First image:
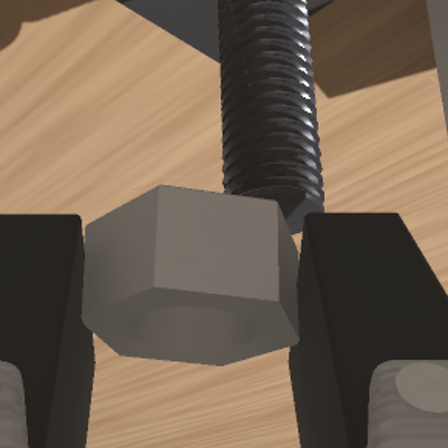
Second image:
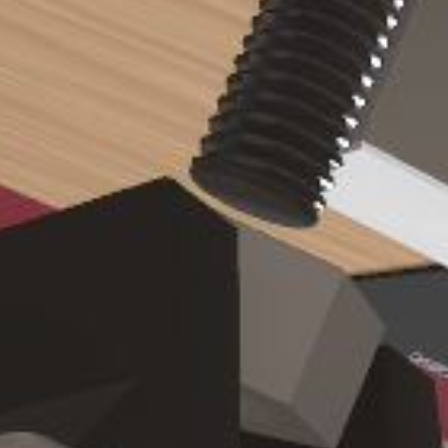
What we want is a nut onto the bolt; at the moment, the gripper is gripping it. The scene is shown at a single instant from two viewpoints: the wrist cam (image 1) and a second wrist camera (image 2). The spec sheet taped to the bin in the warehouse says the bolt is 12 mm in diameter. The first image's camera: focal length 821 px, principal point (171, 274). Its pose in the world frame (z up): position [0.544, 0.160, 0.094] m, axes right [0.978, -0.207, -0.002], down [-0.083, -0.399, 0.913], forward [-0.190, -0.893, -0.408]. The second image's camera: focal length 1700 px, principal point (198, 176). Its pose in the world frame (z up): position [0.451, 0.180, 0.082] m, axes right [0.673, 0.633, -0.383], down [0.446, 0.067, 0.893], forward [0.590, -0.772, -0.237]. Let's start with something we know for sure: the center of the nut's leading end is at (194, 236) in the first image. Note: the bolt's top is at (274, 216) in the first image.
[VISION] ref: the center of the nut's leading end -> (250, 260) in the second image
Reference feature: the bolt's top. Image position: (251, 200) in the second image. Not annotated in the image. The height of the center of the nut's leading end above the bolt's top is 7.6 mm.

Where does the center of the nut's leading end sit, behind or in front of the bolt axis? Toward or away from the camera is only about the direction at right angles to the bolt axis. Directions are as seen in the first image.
In front
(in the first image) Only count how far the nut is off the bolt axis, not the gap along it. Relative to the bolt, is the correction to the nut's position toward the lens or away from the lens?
Away from the lens
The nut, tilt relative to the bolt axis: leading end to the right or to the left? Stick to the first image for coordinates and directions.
Right
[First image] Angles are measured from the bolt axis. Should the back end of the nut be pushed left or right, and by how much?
Right, 2°
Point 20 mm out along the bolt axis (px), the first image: (283, 383)
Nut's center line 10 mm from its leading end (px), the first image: (191, 329)
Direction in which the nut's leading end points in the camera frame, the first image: [0.04, -0.91, 0.41]
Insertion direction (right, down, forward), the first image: [0.00, -0.91, 0.41]
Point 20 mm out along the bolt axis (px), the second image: (157, 424)
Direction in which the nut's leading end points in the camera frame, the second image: [0.40, -0.88, 0.26]
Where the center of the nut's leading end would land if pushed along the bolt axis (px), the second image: (288, 169)
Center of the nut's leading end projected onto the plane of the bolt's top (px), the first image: (194, 172)
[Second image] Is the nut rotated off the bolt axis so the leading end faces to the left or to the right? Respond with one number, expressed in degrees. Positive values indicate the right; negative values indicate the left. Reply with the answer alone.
1
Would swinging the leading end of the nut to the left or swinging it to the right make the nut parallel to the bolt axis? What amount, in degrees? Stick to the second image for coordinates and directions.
Left, 1°
